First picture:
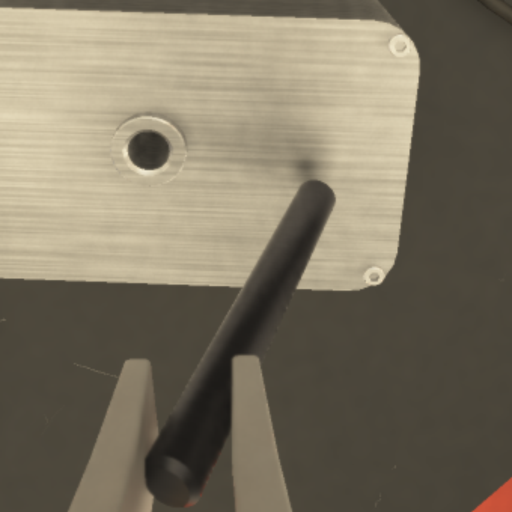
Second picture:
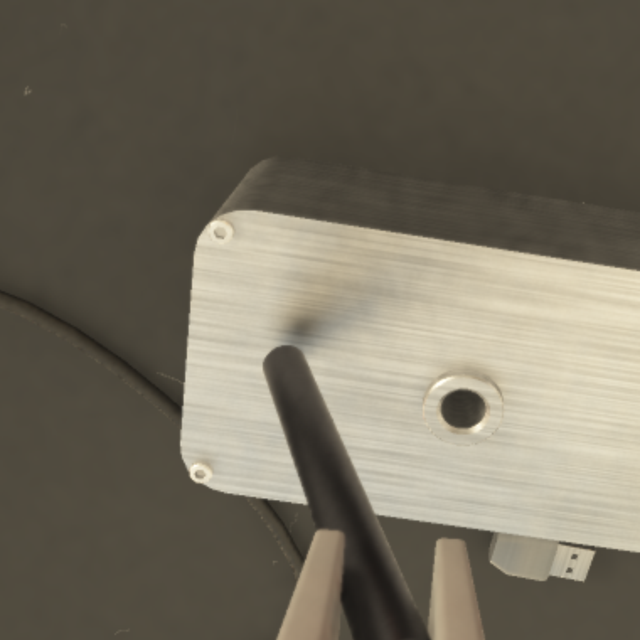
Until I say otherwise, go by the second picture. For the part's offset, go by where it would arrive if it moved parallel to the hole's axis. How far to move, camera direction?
8.9 mm away from the camera.
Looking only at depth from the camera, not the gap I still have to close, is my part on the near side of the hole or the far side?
It's on the near side.
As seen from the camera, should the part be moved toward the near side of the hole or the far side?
far
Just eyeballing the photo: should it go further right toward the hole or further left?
It should go further right.
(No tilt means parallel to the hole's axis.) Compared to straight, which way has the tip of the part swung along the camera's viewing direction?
Away from the camera
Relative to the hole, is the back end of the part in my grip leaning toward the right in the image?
Yes
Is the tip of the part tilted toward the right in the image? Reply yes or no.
no
